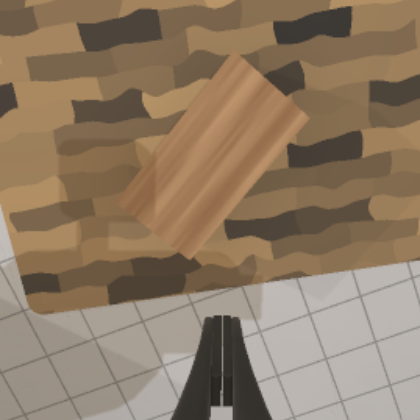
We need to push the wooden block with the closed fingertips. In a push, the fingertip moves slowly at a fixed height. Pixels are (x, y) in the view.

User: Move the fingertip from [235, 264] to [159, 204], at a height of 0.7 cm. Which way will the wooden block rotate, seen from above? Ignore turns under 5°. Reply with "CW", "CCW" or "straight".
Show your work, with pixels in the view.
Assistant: In the view, it goes mostly left.
The center of mass is at [211, 157].
The push's line passes below the center of mass.
Pushing left, below the center of mass, turns it clockwise.
Answer: CW
